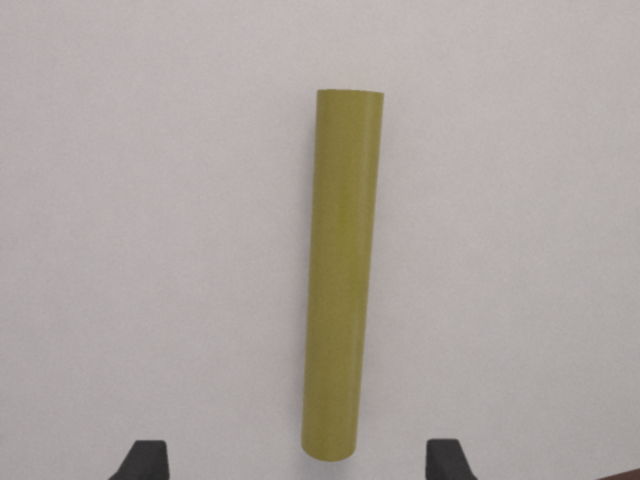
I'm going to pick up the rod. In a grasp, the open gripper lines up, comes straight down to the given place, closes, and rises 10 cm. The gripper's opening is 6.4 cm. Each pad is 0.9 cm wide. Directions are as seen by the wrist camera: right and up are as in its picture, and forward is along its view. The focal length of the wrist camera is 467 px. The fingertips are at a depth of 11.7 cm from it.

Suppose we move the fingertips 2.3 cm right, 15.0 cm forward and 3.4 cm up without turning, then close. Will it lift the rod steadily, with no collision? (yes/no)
yes

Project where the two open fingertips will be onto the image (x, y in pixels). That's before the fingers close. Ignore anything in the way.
[294, 276] and [407, 275]

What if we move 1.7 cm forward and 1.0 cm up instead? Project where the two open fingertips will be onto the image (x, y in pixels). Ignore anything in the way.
[187, 398] and [411, 397]

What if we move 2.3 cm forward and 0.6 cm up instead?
[192, 404] and [406, 403]
